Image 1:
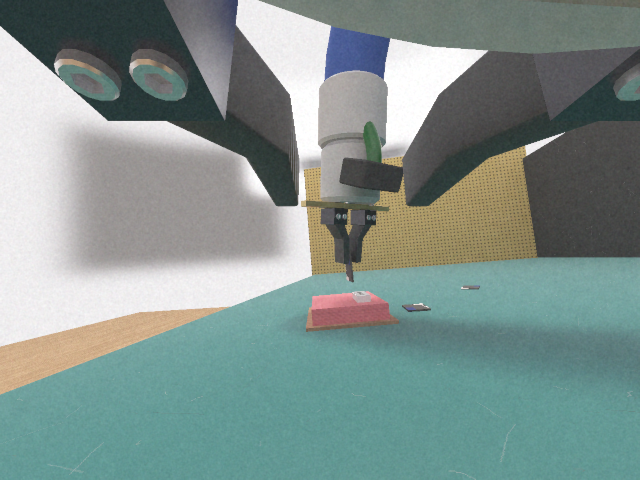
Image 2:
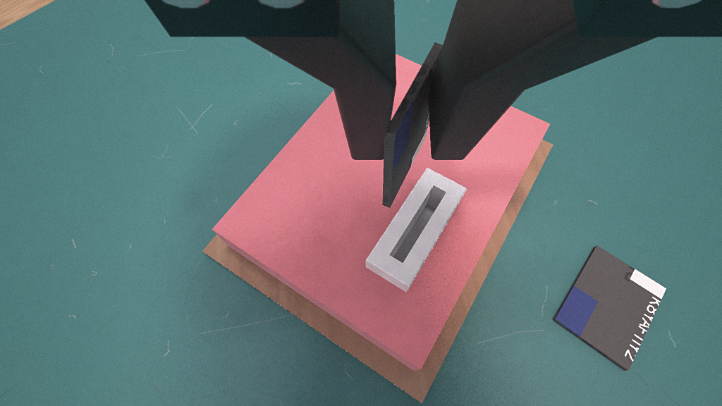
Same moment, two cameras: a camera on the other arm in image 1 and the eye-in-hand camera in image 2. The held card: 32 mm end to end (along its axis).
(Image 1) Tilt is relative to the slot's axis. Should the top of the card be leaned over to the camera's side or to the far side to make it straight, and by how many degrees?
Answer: To the far side, 3 degrees.

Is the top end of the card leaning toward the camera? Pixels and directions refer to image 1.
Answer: Yes

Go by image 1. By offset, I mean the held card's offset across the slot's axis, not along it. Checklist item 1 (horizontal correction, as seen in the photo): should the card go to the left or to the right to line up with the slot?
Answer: Right

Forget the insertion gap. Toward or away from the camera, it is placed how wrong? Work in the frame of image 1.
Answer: Too far away from the camera
